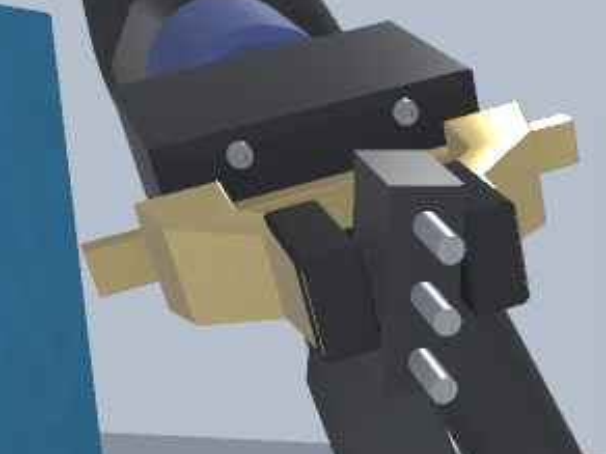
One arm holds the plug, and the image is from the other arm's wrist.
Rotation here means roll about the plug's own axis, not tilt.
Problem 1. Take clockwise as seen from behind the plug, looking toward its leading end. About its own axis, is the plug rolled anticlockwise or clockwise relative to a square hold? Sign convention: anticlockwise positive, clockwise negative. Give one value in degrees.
14
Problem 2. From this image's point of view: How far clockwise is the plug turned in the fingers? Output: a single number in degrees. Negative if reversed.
14
